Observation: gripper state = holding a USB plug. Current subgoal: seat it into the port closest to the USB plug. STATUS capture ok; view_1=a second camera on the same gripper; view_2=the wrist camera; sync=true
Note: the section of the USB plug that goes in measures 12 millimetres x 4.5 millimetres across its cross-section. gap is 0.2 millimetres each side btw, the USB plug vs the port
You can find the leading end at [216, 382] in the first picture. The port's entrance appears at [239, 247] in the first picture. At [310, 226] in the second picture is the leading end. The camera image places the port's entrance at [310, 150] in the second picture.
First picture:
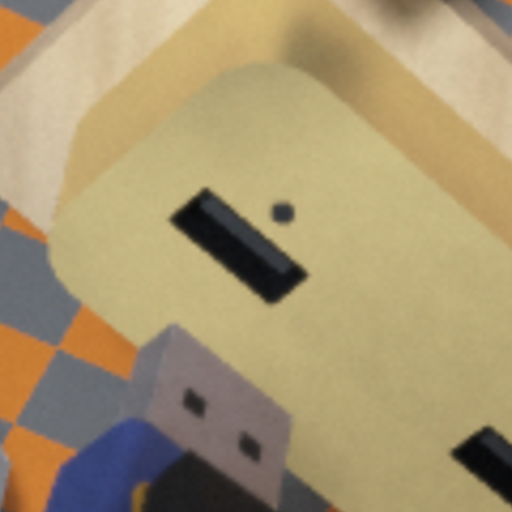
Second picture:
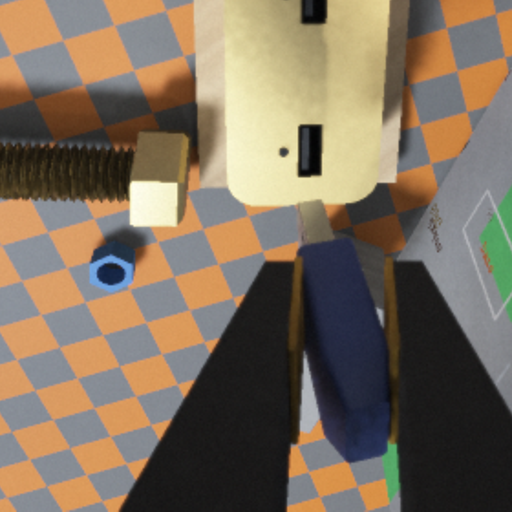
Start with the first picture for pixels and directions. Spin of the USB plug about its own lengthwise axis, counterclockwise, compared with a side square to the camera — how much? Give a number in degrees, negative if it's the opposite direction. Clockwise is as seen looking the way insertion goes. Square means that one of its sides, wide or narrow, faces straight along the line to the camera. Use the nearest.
-31
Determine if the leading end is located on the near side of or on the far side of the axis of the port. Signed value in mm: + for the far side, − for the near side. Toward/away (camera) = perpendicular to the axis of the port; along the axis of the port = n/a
-2.1
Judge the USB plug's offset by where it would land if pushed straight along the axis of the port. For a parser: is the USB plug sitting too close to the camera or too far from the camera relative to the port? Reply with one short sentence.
It is too close to the camera.
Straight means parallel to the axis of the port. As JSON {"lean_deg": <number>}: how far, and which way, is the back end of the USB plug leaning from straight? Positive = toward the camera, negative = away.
{"lean_deg": -5}
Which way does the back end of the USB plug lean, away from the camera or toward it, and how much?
Away from the camera, 5 degrees.
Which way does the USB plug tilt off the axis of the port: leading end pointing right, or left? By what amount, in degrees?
7° right
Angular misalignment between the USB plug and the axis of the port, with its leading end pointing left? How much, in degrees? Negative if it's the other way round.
-7
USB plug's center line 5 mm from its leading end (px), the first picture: [203, 432]
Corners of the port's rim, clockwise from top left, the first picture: [166, 219], [205, 186], [311, 275], [271, 307]
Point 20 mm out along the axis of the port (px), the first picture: [226, 410]
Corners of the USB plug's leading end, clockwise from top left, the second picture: [296, 201], [322, 197], [322, 250], [297, 255]
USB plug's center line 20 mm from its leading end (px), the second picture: [335, 318]
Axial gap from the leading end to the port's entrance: 19.6 mm
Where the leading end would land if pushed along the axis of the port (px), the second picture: [304, 159]
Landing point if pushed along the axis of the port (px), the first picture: [230, 225]
